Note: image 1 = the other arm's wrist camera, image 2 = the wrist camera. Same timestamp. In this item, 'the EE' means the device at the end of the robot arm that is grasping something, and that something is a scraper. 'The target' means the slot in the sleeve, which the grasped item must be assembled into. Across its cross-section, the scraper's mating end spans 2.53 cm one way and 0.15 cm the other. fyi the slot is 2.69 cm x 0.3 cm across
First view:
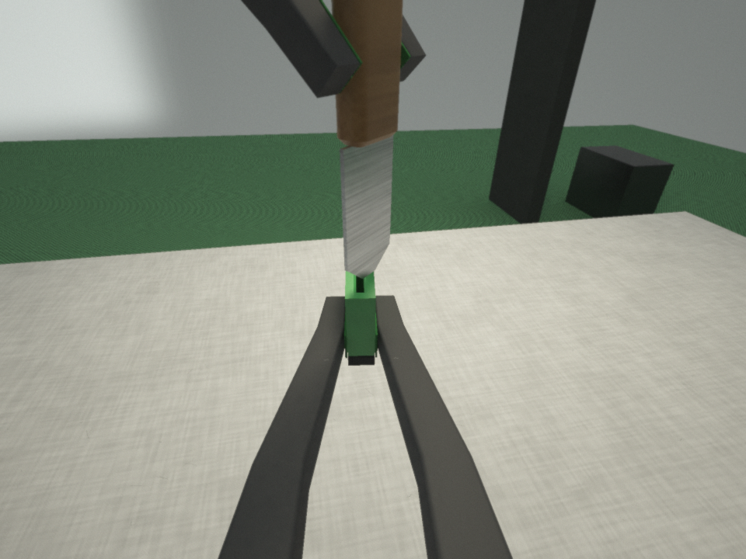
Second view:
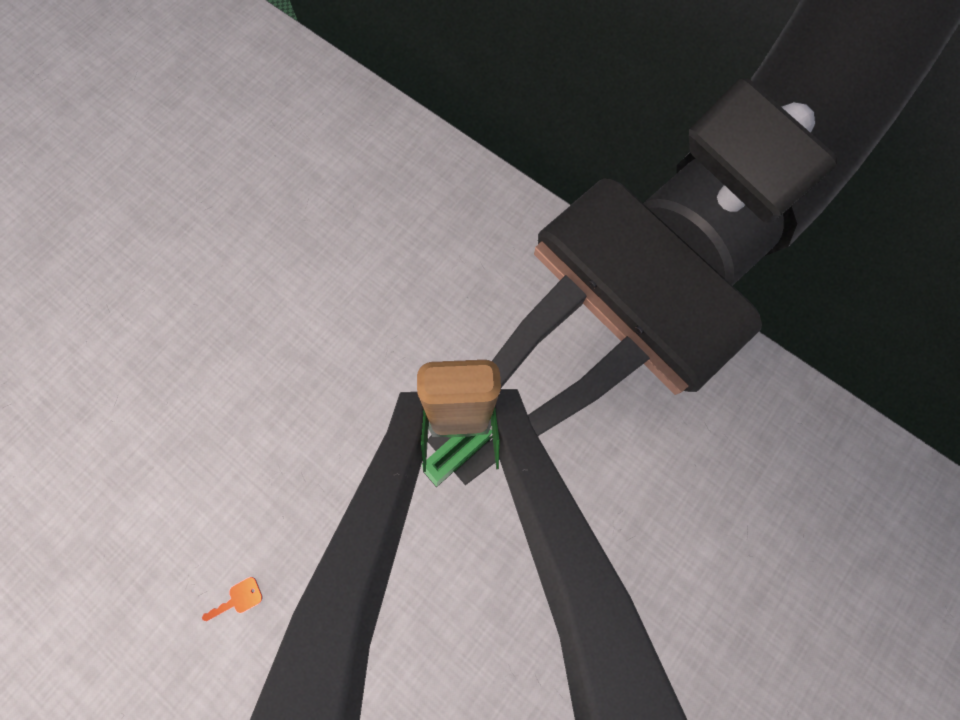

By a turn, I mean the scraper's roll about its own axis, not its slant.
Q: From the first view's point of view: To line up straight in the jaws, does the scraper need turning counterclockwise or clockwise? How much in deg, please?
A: 1° clockwise
